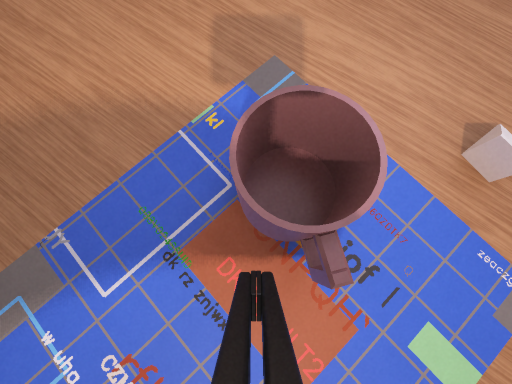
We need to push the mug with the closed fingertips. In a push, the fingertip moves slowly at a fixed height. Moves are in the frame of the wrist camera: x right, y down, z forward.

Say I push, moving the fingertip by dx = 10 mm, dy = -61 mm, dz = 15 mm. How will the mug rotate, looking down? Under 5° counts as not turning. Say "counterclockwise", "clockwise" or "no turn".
clockwise

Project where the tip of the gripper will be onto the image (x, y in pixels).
(274, 165)

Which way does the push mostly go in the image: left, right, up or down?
up

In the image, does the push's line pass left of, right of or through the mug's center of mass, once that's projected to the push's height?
Left of it
